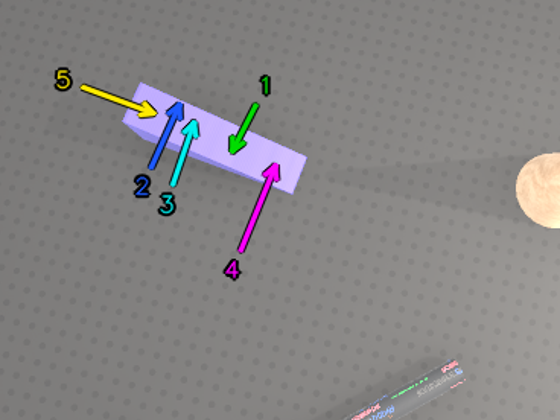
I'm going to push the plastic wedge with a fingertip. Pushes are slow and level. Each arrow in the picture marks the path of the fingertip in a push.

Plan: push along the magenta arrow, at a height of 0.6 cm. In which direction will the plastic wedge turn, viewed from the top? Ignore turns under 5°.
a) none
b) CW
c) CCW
c
